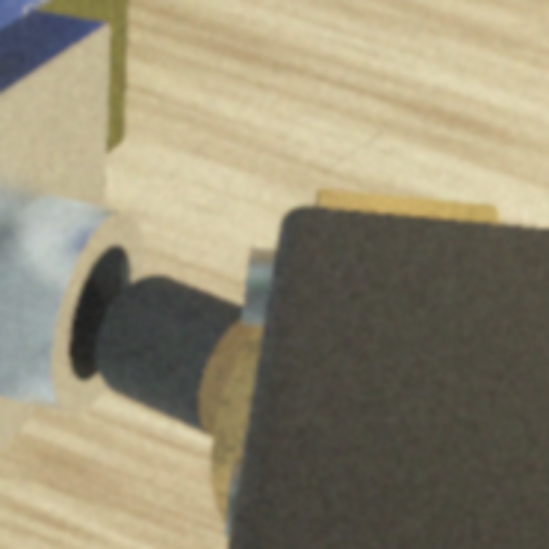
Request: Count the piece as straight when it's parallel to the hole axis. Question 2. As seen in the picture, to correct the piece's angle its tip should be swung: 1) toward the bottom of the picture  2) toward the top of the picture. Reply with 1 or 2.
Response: 1
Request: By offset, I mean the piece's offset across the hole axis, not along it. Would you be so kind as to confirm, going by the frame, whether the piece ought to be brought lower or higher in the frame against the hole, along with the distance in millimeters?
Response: Higher, 1.0 mm
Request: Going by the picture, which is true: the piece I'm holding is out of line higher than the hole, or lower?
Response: lower
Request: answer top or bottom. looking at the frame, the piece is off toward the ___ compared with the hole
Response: bottom
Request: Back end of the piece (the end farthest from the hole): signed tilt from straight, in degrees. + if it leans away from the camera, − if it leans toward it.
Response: -18°
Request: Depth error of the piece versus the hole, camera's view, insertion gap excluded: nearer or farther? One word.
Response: nearer
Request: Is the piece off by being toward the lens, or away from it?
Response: Toward the lens, 1.4 mm.
